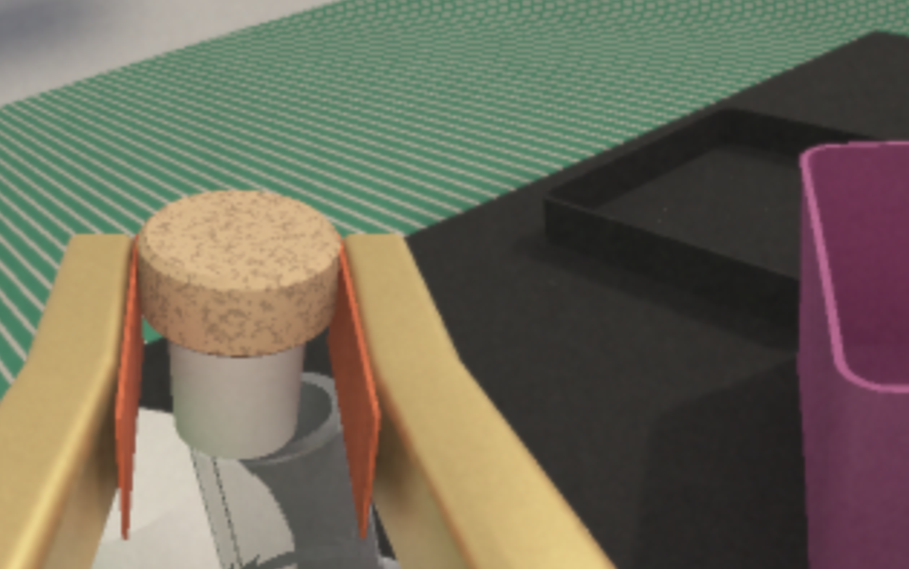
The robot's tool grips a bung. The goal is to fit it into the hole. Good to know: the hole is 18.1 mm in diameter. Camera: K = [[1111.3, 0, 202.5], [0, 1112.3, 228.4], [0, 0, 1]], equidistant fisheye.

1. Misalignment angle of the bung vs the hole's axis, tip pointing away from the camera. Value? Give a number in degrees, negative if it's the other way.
+8

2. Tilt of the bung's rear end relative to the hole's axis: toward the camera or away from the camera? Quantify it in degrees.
toward, 8°

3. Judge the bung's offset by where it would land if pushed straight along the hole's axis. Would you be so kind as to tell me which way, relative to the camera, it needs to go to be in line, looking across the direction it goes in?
Away from the camera

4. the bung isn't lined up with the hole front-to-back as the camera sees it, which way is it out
forward, toward the camera

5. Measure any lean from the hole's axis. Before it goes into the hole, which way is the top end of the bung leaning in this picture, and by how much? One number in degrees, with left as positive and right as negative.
-12°

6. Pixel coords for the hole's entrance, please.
(268, 414)

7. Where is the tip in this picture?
(235, 420)

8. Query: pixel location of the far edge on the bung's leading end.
(229, 385)

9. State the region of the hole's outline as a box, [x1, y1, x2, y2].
[204, 380, 332, 451]

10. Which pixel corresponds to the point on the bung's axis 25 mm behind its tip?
(238, 256)

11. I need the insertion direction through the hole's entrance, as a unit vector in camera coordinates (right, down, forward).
[0.21, 0.91, 0.36]

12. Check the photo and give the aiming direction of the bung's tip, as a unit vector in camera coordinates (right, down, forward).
[0.00, 0.88, 0.47]

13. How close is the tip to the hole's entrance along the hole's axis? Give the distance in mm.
3.2 mm
